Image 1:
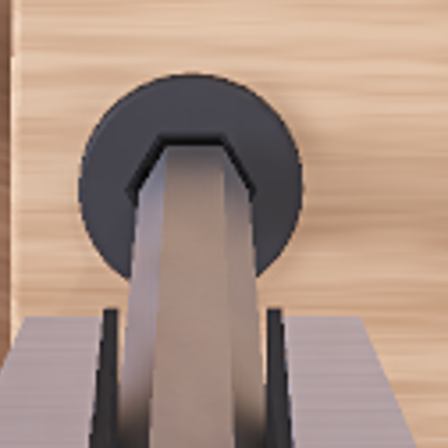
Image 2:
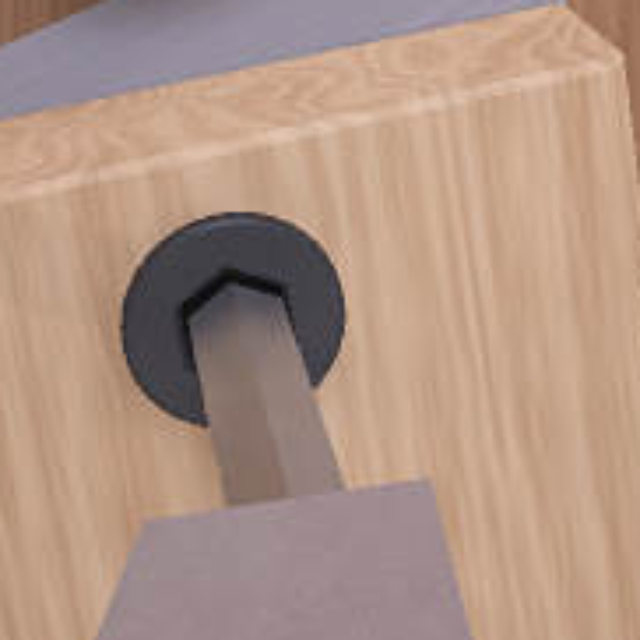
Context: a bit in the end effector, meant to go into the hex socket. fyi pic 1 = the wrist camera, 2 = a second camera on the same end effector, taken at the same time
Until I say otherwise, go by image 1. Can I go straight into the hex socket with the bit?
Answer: Yes. It's lined up and straight, so slide it straight in.
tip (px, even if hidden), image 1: (194,189)
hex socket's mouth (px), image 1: (191,190)
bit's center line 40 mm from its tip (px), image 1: (192,412)
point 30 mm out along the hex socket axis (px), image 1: (188,344)
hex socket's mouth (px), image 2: (235,326)
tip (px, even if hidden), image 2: (238,330)
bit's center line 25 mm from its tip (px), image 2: (280,486)
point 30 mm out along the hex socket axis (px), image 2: (287,520)
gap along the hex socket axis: 0 mm
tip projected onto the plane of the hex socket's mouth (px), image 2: (237,329)
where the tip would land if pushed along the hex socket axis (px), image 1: (194,189)
